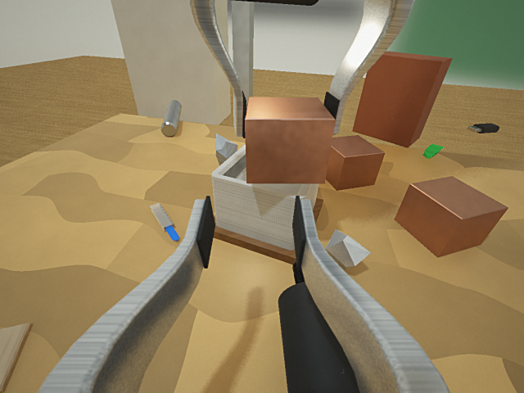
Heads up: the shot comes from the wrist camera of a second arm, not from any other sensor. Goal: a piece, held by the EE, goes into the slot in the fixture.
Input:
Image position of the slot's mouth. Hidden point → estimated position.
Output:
(271, 164)
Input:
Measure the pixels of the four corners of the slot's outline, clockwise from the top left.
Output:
(221, 173), (253, 144), (315, 157), (296, 192)
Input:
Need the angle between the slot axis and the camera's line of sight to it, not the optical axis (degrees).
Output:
61.8
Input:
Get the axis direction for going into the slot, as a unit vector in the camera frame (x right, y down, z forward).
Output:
[-0.04, 0.81, 0.58]
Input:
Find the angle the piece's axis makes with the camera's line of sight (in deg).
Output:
62.9
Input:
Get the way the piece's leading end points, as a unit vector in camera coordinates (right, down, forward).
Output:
[-0.01, 0.83, 0.56]
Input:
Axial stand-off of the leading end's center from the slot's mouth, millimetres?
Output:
8.8 mm
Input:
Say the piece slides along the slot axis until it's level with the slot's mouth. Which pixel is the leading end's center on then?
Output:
(281, 179)
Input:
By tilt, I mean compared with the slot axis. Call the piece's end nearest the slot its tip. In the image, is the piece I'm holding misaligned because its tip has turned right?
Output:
Yes
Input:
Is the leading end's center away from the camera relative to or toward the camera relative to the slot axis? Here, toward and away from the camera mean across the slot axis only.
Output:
toward
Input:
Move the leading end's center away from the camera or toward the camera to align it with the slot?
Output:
away
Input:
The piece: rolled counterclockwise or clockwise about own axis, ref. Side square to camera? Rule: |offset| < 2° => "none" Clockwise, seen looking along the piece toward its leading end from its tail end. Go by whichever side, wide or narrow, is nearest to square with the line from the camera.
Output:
counterclockwise
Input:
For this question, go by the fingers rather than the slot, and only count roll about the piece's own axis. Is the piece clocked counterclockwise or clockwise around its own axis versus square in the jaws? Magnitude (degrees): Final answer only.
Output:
9.2° clockwise
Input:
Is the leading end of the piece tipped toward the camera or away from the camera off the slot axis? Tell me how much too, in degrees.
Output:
1.3° toward
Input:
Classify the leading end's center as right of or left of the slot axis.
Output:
right
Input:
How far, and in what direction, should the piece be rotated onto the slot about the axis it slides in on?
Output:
22.6 degrees clockwise
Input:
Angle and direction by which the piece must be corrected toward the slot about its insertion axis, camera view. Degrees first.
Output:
22.6° clockwise
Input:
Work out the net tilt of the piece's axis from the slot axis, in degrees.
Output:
2.2
